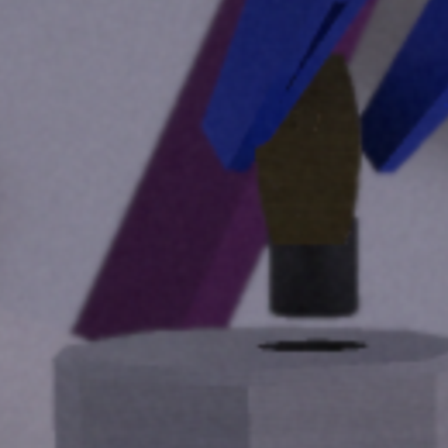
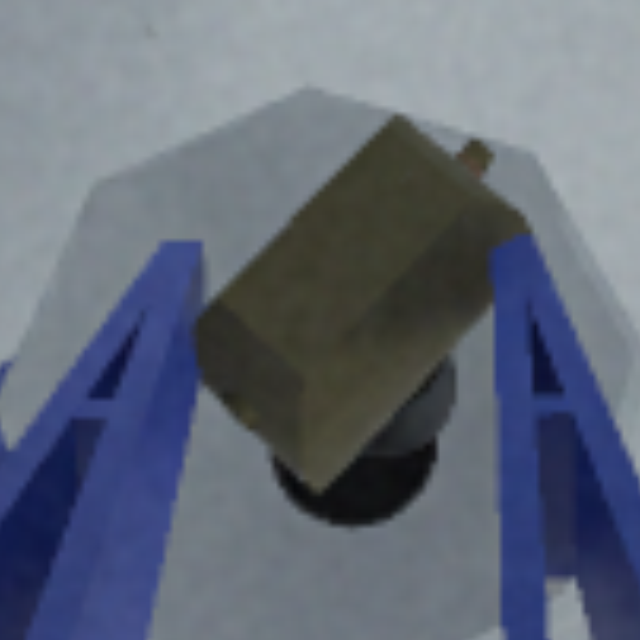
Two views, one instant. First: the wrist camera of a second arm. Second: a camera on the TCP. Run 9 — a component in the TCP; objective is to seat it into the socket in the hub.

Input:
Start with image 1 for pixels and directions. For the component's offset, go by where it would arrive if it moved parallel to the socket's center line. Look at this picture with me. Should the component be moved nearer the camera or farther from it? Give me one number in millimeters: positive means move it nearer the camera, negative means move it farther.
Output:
+5 mm
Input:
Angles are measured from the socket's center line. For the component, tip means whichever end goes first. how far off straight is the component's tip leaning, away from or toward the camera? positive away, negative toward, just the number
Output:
+2.8°
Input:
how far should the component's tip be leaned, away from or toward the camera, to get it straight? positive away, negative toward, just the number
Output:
-2.8°
